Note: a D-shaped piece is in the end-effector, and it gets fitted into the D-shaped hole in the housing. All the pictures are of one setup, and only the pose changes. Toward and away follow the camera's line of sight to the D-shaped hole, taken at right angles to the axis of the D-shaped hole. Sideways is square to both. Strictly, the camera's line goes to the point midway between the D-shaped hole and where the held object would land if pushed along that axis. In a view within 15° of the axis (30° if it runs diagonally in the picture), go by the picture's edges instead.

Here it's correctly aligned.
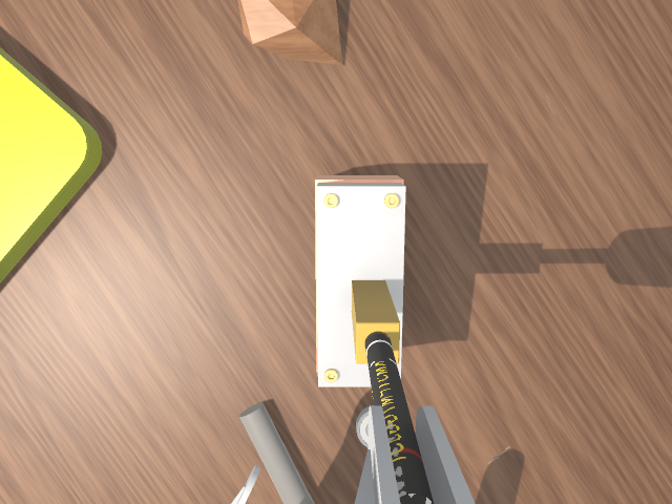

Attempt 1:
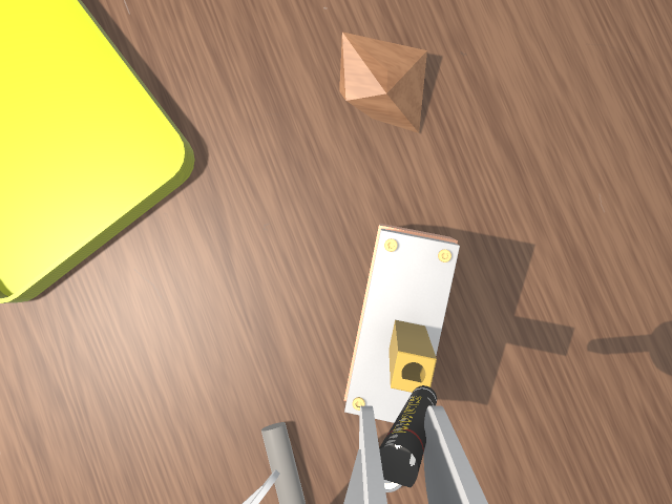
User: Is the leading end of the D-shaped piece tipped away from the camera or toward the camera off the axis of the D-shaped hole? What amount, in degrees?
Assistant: 12° away
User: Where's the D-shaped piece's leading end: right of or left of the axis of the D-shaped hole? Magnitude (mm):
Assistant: 1.8 mm right
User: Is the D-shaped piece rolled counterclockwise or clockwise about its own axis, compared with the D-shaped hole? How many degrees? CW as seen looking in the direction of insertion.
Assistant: 1° clockwise
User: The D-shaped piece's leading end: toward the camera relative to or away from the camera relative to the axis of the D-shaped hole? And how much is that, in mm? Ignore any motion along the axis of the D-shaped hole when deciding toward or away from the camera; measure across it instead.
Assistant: 1.1 mm away
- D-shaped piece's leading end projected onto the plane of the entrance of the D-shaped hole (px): (419, 376)

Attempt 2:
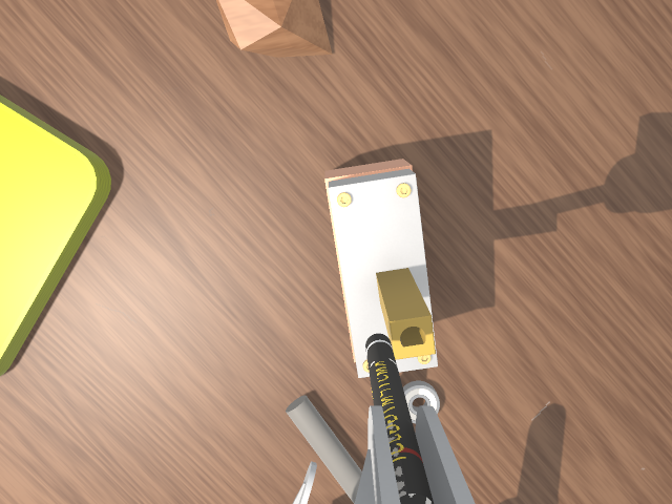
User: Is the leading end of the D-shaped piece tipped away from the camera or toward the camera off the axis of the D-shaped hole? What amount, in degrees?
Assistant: 4° away
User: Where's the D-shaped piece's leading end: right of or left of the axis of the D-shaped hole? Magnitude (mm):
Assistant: 10.9 mm left
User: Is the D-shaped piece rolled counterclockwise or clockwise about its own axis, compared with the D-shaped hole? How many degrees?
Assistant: 9° clockwise
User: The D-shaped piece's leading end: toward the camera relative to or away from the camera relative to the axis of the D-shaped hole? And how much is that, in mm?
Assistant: 3.9 mm toward
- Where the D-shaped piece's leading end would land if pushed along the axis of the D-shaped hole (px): (376, 336)

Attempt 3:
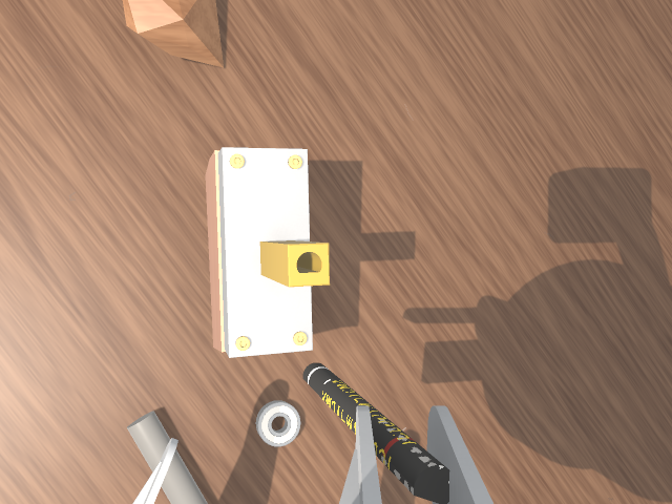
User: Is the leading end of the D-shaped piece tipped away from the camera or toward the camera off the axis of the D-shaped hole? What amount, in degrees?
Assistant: 0°
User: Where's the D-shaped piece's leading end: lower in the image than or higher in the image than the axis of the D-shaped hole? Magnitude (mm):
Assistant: 28.2 mm lower
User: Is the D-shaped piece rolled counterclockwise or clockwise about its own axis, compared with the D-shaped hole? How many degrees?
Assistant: 25° clockwise
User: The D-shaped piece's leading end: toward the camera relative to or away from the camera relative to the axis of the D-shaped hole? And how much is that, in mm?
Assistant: 17.2 mm away
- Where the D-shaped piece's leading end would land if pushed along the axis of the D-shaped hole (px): (308, 369)
